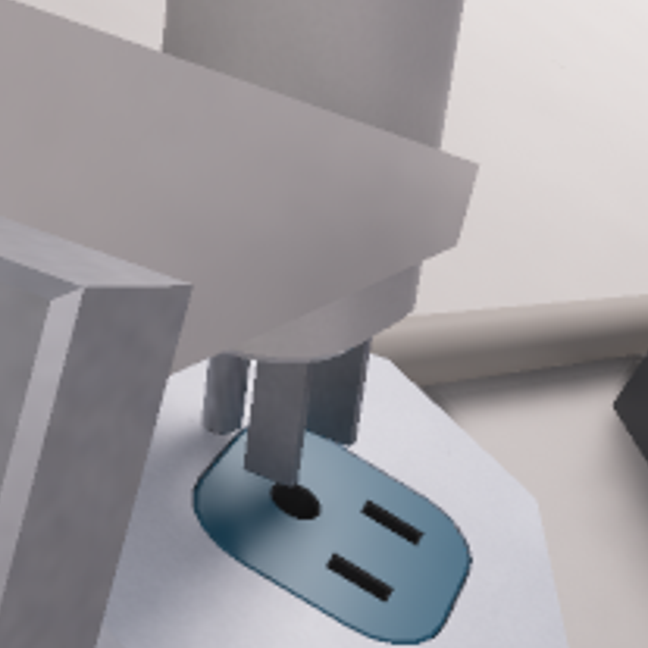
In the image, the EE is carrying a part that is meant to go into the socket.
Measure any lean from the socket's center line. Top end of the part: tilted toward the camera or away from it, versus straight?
Away
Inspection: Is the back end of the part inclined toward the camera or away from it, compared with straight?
The back end is inclined 2.8° away from the camera.
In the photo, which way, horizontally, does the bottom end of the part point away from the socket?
Right
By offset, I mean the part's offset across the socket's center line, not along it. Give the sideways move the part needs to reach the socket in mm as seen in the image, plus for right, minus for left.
+12.5 mm
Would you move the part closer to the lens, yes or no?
Yes
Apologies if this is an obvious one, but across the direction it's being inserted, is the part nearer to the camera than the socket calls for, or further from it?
further
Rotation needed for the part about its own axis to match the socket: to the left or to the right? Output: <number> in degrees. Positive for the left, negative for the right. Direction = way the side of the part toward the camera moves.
-13.4
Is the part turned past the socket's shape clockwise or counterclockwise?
clockwise
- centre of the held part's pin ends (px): (263, 443)
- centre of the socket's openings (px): (339, 526)
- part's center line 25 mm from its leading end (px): (289, 245)
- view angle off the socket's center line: 55.1 degrees
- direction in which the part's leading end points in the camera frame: [-0.19, 0.92, 0.34]
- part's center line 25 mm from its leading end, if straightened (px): (359, 278)
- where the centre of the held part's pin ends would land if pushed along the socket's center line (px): (253, 460)
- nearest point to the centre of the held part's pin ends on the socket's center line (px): (349, 509)
